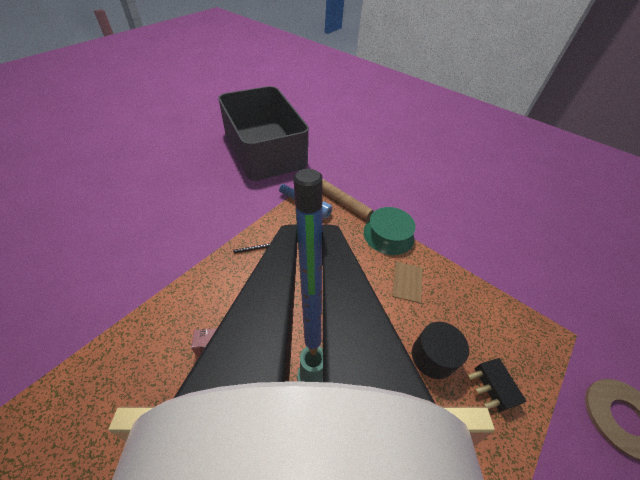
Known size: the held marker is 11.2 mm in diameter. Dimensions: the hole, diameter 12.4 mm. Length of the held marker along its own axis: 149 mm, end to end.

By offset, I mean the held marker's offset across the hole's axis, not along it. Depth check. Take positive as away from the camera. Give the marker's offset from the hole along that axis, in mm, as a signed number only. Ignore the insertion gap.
-1

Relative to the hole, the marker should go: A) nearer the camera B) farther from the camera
B

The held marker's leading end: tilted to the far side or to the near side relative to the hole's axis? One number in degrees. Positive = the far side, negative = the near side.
-5.6

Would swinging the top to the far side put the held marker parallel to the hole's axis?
No

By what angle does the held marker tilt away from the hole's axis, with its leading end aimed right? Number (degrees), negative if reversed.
3.5

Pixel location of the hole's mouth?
(313,358)

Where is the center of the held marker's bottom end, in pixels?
(313,357)

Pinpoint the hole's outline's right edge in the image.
(321,359)

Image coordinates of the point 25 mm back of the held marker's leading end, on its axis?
(312,339)

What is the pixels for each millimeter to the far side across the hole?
1.4

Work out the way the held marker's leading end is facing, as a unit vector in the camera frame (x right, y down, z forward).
[0.00, 0.71, 0.70]

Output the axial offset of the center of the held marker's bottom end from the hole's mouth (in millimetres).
6

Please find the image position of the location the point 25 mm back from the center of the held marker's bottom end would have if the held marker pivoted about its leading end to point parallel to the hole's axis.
(314,343)

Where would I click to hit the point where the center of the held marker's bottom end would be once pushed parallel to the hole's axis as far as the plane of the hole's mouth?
(313,360)
